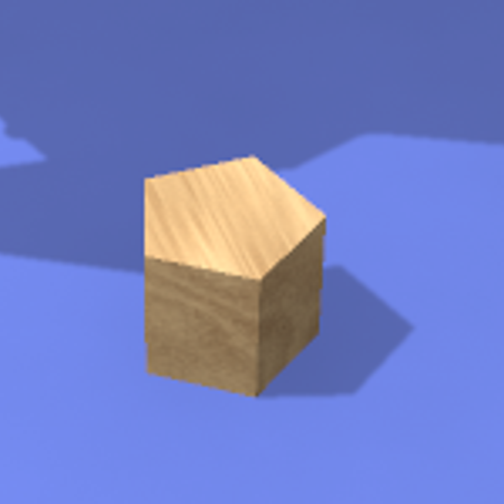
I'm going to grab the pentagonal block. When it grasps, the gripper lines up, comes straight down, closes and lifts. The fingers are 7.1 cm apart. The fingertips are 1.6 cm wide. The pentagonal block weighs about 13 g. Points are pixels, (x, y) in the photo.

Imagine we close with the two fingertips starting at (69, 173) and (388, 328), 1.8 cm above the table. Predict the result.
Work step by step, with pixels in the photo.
Way in: clear.
The fingers overlap it by 1.0 cm from their tips.
Width at the pads: 3.1 cm
Once gripped, the pads press on it head-on.
Weight: about 13 g
Center of mass: (224, 276), 0.2 cm horizontally from the middle of where it's gripped
The pads can hold that.
Answer: It's held firmly, and lifts cleanly.
